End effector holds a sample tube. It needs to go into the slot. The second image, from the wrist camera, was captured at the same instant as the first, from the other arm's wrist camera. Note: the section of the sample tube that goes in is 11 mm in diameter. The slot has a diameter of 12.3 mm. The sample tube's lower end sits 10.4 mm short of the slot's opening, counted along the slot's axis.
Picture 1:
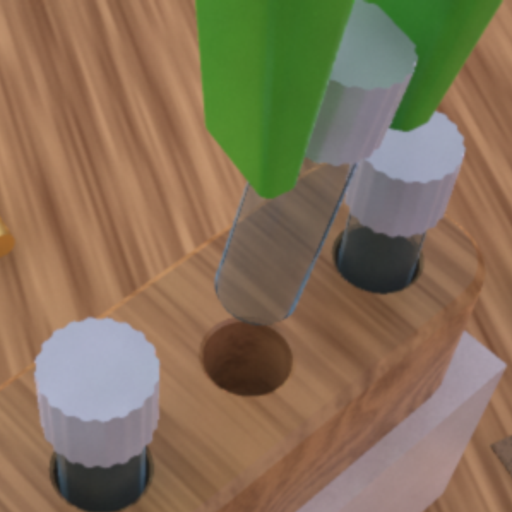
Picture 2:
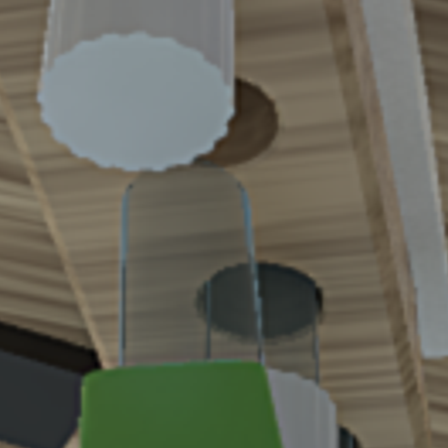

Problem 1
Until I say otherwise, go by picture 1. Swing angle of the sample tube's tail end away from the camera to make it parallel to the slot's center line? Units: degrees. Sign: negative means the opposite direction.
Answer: -3
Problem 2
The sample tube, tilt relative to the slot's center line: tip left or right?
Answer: Left
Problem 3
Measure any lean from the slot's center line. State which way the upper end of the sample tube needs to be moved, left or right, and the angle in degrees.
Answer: Left, 8 degrees
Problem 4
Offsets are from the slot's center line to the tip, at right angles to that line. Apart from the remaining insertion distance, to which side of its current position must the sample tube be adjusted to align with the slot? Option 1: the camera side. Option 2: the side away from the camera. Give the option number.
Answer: 1
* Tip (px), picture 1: (254, 294)
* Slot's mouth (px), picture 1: (248, 356)
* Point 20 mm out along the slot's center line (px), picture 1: (262, 261)
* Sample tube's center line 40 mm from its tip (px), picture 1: (351, 42)
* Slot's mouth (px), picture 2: (211, 125)
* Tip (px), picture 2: (185, 202)
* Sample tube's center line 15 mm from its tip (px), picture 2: (190, 331)
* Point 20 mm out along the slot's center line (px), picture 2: (208, 305)
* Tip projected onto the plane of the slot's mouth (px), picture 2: (188, 115)
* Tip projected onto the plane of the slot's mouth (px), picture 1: (247, 341)
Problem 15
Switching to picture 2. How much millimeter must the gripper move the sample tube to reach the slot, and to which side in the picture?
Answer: 2.1 mm to the right
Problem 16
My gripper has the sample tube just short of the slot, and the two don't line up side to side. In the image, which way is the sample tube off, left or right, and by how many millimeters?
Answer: Left, 2.1 mm
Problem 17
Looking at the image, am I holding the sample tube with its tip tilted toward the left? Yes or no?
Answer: Yes
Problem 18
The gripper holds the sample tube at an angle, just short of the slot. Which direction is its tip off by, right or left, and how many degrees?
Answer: Left, 3 degrees
